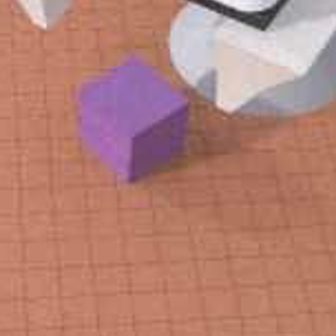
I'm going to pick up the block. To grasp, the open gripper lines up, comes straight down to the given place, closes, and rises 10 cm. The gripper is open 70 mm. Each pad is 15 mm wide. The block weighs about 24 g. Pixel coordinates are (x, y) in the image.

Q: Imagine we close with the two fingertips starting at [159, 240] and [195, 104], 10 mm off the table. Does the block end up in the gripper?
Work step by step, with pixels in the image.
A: Way in: clear.
The fingers overlap it by 18 mm from their tips.
They meet a corner or a slope.
That's too steep for friction to hold.
Answer: No
